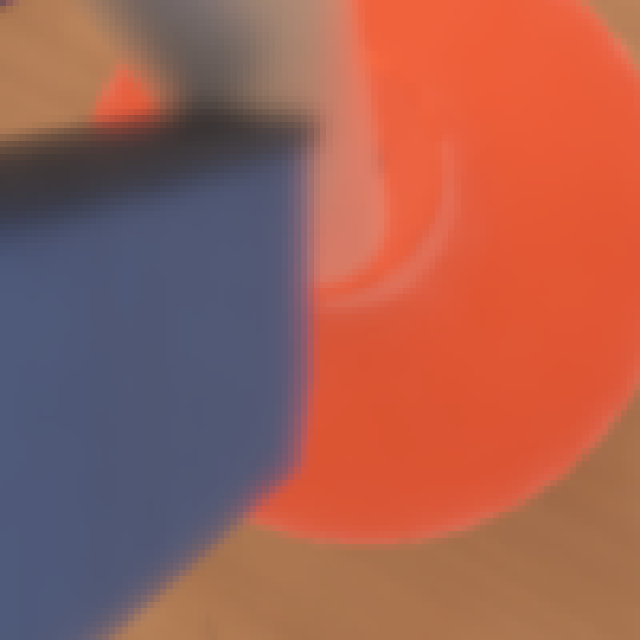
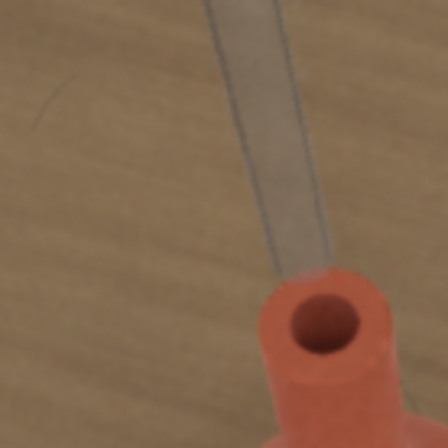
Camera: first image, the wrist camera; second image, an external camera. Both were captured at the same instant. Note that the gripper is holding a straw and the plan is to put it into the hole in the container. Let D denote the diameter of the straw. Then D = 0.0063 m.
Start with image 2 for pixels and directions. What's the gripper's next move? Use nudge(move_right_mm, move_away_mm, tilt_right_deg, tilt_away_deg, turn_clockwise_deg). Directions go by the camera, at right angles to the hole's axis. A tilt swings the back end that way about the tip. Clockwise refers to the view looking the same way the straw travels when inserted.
nudge(1.0, -3.0, 1, 3, 0)
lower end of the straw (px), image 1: [324, 218]
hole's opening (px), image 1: [316, 169]
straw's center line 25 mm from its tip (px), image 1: [299, 161]
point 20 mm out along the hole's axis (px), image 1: [285, 141]
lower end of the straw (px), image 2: [301, 255]
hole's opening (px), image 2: [324, 323]
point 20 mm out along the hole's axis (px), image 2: [305, 216]
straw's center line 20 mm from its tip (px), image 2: [276, 147]
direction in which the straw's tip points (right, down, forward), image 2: [0.07, 0.50, 0.86]
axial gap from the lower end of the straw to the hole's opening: 9 mm
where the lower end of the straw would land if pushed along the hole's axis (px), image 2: [310, 300]
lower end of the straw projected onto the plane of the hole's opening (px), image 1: [334, 226]
